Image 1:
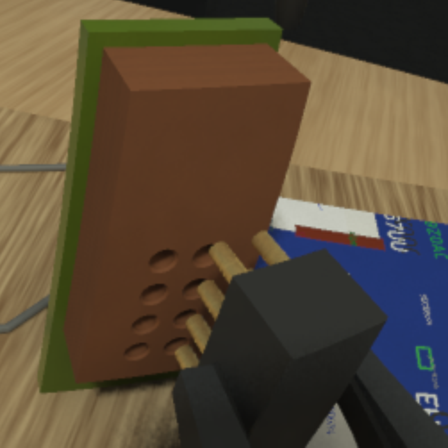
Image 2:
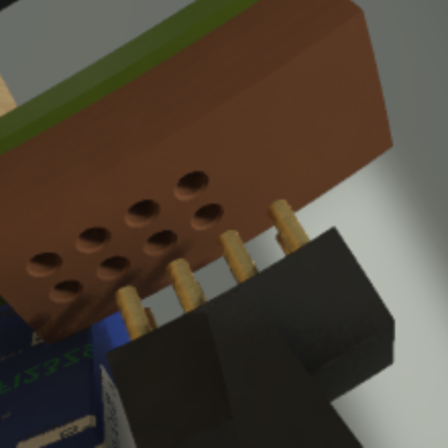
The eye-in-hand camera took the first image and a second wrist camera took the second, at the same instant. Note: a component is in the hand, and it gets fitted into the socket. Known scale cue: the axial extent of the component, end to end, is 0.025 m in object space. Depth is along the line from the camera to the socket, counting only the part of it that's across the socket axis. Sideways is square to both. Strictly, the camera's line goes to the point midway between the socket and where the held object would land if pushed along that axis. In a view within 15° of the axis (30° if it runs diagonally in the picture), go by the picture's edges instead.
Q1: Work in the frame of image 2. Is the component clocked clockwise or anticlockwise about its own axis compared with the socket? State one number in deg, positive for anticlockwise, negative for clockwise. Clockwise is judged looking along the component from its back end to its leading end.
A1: 0.0

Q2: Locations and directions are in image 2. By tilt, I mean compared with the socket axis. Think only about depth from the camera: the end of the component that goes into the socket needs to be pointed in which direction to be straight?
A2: Away from the camera

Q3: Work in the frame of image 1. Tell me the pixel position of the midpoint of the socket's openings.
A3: [170, 307]

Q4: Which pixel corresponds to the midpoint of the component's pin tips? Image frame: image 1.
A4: [220, 298]

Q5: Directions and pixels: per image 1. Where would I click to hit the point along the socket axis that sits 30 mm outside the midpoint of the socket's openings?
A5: [226, 444]

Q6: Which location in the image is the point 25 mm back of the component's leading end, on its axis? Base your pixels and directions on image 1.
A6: [297, 412]

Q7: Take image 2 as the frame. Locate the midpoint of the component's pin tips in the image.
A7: [207, 263]

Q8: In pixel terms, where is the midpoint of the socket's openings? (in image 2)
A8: [127, 242]

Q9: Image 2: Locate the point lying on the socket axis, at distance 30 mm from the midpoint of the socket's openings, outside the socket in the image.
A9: [192, 409]

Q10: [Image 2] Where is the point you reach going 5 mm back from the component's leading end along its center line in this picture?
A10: [221, 290]

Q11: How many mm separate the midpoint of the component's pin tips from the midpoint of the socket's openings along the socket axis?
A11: 7.5 mm

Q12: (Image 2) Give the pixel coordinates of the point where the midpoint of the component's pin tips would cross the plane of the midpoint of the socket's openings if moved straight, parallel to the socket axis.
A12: [190, 228]

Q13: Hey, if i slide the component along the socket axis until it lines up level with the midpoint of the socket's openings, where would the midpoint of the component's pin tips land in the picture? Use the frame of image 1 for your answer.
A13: [204, 268]

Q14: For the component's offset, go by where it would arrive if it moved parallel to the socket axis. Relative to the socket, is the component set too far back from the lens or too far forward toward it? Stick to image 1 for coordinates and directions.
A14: Too far forward toward the lens, 5.6 mm.

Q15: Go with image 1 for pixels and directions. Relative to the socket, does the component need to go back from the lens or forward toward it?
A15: Back from the lens, 5.6 mm.
